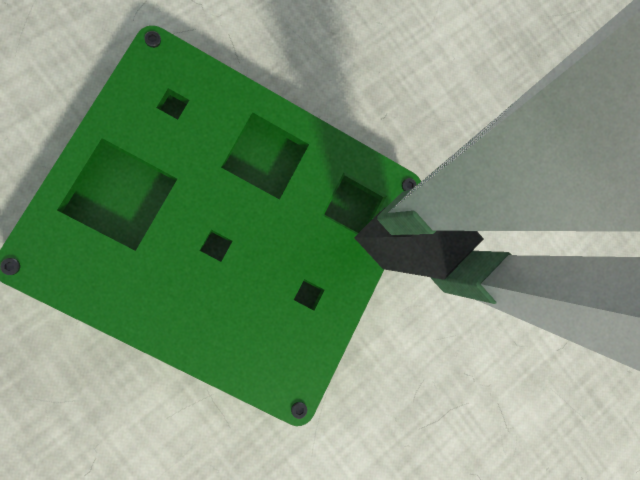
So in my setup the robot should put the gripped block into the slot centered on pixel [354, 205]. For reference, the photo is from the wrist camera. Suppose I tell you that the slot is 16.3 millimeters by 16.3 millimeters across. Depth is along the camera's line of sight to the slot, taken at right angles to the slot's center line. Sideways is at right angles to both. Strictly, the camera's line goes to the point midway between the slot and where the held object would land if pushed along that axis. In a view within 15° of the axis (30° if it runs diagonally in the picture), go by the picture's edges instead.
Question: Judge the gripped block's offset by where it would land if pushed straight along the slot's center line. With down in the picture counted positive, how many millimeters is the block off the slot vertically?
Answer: 14.6 mm
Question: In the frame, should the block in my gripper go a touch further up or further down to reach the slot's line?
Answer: up
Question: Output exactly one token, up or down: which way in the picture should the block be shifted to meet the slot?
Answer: up
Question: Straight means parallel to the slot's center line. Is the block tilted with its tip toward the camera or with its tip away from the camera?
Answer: It's tilted 2.8° with its tip away from the camera.
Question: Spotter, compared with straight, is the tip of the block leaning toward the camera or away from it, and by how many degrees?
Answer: Away from the camera, 2.8°
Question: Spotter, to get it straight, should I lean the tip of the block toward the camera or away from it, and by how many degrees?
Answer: Toward the camera, 2.8°
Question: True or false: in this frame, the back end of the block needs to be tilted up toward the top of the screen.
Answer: True
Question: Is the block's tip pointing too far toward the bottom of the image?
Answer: No
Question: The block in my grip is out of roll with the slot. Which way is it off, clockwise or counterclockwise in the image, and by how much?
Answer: Clockwise, by 17.9°.
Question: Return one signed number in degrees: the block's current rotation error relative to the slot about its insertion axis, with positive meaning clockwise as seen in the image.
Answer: 17.9
